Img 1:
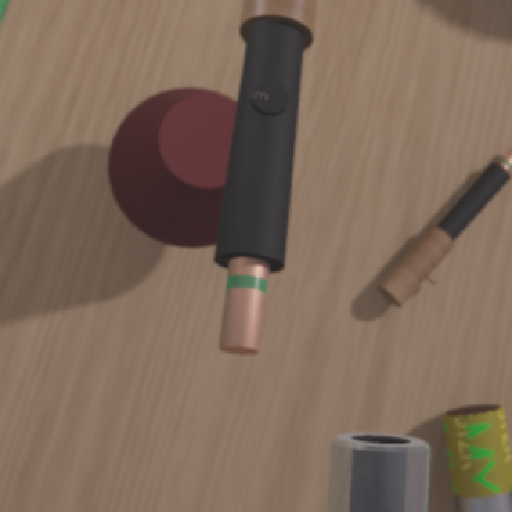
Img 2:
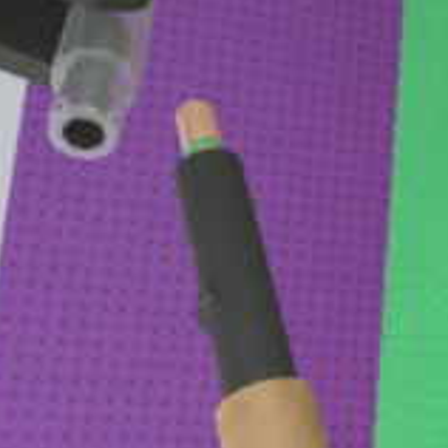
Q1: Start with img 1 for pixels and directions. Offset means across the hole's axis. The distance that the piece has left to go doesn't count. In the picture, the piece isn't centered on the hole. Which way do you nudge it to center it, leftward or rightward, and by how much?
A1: Rightward, 14.9 mm
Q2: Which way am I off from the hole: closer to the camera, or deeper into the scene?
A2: Deeper into the scene.
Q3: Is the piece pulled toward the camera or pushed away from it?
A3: pushed
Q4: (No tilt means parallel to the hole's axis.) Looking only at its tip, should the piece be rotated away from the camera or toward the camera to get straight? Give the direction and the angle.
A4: Away from the camera, 14°
